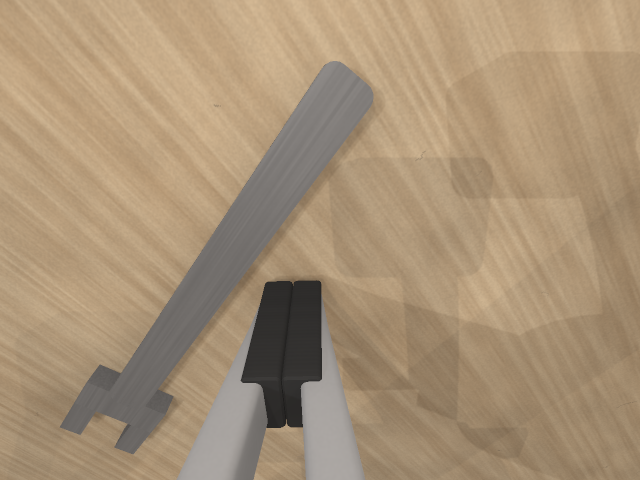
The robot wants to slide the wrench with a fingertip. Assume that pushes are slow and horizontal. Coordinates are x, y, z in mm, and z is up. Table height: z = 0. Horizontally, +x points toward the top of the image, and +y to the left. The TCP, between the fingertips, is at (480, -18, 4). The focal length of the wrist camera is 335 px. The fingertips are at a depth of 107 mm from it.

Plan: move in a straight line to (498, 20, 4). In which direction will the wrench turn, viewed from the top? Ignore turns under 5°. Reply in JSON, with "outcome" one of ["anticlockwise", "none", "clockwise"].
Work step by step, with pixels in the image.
The push goes from (294, 301) to (164, 251).
In the image, it goes mostly left.
The center of mass is at (183, 318).
The push's line passes above the center of mass.
Pushing left, above the center of mass, turns it counterclockwise.
Answer: {"outcome": "anticlockwise"}
